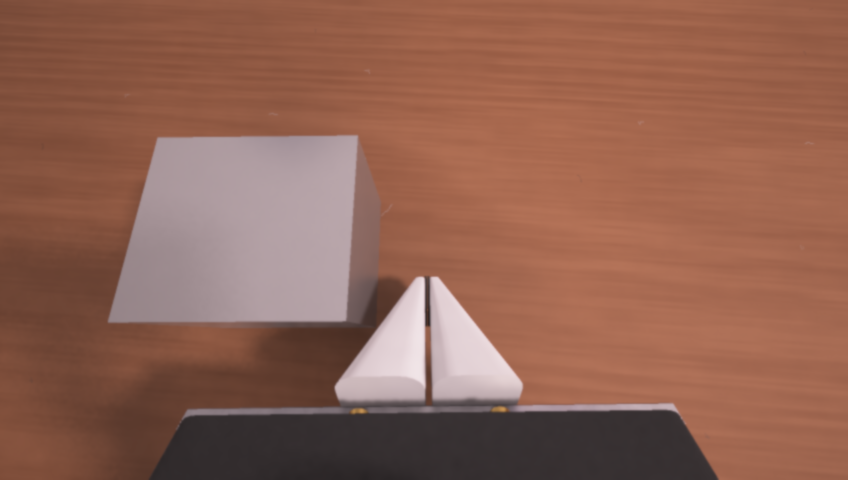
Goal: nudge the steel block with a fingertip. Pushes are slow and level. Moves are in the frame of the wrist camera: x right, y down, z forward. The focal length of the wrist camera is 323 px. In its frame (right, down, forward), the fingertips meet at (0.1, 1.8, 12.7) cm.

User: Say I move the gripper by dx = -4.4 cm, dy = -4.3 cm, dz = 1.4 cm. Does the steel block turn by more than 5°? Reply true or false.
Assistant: true

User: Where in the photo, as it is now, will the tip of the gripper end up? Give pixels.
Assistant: (326, 180)
